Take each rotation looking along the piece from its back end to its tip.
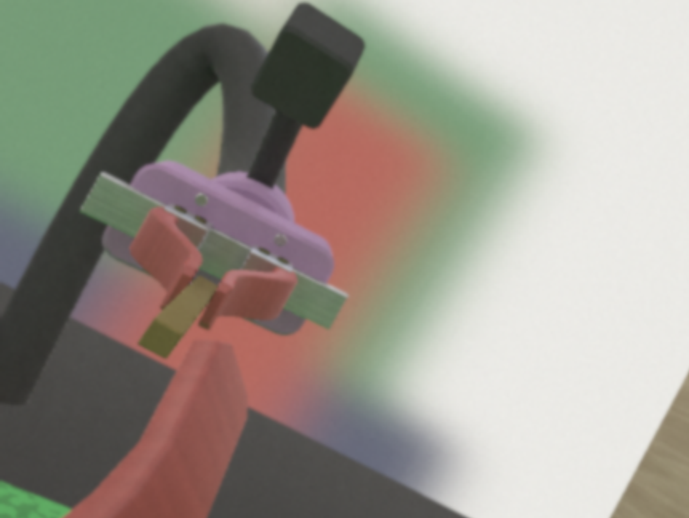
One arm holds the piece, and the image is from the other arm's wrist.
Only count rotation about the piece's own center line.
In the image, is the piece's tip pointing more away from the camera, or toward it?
toward
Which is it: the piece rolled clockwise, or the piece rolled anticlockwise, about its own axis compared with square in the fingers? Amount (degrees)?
anticlockwise, 4.7°
